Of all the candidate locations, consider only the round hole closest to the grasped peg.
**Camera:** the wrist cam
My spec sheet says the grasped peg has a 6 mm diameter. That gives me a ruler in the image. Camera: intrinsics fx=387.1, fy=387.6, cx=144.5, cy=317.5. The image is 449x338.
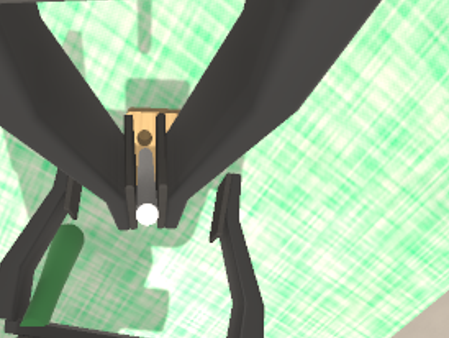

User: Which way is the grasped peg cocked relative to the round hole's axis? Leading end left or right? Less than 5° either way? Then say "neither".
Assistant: neither

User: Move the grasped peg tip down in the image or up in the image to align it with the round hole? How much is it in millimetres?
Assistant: Up, 0.7 mm

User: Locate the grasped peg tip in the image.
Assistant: (145, 155)

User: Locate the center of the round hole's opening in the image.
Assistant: (144, 138)

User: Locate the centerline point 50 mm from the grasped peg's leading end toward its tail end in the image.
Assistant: (146, 189)

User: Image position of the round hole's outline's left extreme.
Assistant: (137, 138)

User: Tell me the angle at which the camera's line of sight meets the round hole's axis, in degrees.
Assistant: 9°

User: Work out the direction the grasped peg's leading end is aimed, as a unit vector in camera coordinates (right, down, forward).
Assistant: [0.00, -0.56, 0.83]

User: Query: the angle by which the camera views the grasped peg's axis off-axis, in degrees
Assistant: 12°

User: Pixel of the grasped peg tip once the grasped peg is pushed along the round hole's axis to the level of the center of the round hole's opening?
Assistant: (145, 139)

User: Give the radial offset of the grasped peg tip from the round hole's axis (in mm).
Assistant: 0.8 mm
